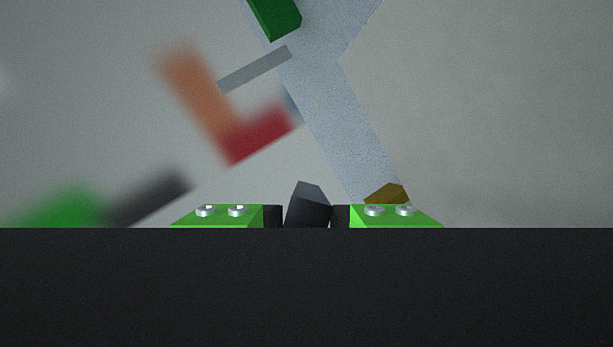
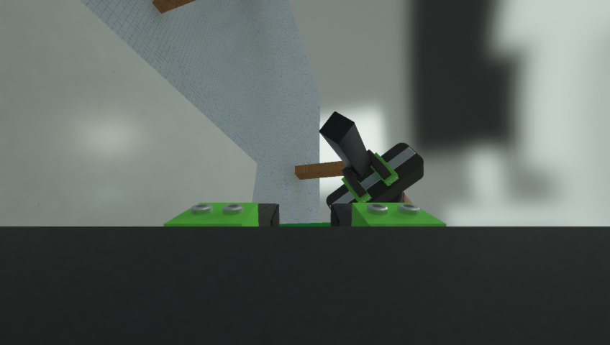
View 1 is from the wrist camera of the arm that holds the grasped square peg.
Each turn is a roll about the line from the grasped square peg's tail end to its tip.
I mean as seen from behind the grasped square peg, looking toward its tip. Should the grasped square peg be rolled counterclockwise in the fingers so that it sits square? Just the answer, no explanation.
yes
